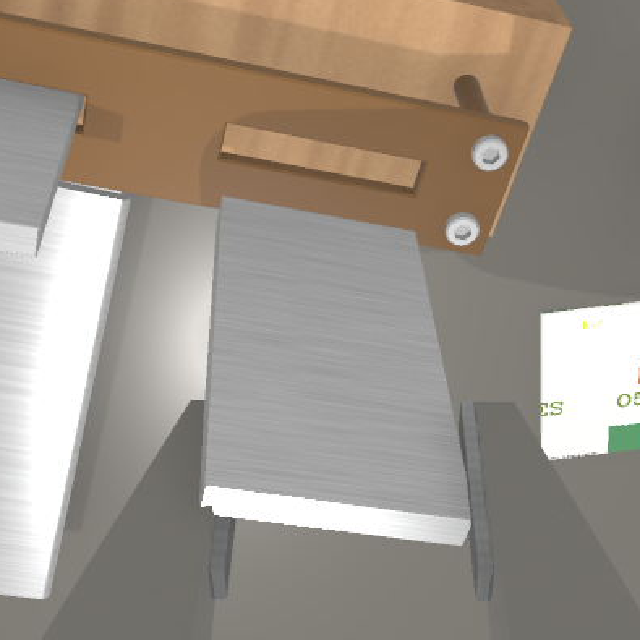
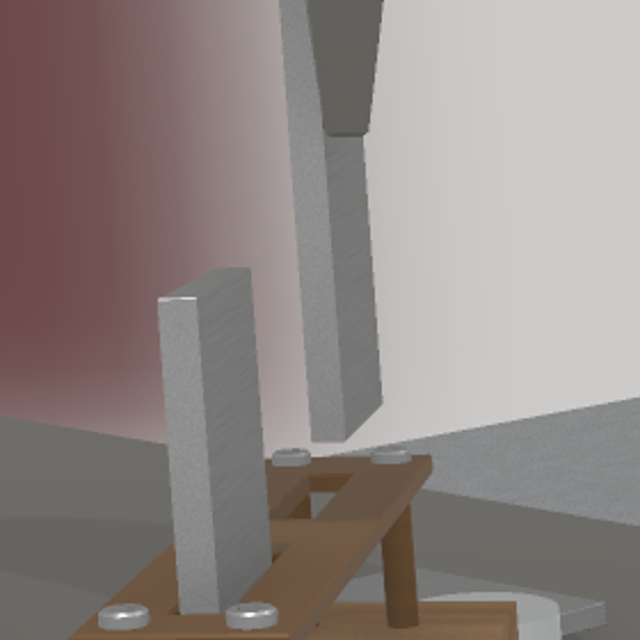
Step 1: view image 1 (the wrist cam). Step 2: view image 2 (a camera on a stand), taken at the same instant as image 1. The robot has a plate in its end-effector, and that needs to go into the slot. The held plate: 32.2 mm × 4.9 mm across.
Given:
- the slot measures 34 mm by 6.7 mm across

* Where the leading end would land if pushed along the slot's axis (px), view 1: (314, 193)
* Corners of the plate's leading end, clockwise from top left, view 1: (222, 195), (415, 230), (406, 254), (216, 220)

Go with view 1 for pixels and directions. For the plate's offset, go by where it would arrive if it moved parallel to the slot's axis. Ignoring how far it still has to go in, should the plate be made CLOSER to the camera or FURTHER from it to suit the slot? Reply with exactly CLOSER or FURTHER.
CLOSER
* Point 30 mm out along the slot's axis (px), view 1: (332, 261)
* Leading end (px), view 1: (316, 225)
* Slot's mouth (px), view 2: (309, 495)
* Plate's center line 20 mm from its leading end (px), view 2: (338, 285)
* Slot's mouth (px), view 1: (323, 161)
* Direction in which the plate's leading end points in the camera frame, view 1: [-0.07, -0.57, 0.82]
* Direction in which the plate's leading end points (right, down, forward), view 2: [0.07, 1.00, 0.00]
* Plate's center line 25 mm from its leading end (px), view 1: (323, 318)
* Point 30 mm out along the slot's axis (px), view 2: (294, 289)
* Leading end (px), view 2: (348, 423)

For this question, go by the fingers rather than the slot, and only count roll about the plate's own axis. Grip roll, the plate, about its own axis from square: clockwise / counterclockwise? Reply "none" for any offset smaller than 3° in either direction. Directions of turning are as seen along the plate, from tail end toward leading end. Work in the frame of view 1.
Clockwise

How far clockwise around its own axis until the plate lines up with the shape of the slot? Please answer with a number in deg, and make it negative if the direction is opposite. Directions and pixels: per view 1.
0

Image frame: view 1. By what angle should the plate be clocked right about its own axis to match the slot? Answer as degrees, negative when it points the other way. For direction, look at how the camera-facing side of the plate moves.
0
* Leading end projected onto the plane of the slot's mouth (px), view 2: (353, 494)
